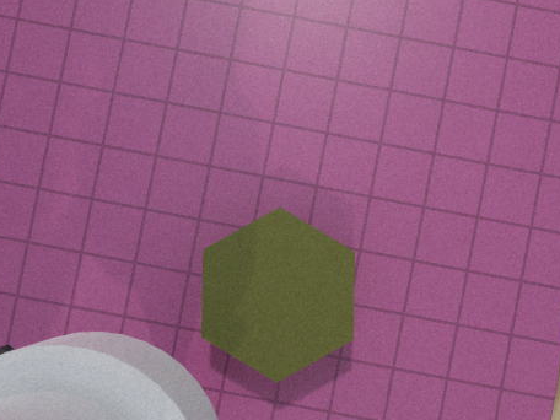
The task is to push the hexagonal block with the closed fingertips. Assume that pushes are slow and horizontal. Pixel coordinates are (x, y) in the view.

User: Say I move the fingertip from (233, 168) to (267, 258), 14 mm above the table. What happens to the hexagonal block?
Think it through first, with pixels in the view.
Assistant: In the view, it goes mostly down.
The center of mass is at (280, 292).
The push's line passes through the center of mass.
Pushing down, through the center of mass, slides it with almost no turn.
Answer: It slides along with almost no turn.
